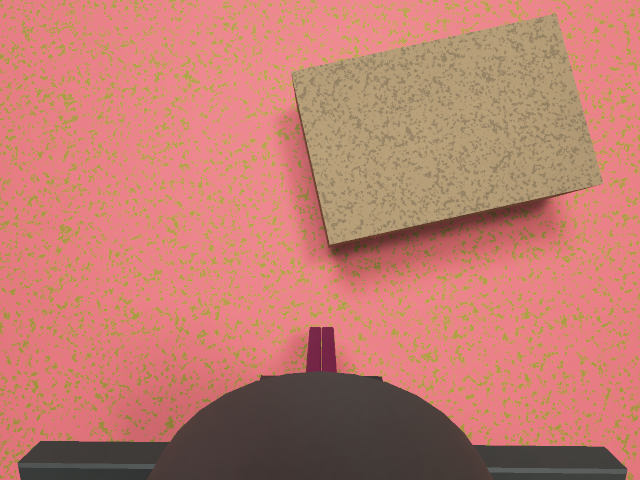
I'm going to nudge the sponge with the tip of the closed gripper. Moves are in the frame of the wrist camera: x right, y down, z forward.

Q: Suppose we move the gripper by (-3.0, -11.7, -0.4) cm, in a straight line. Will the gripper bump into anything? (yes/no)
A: no
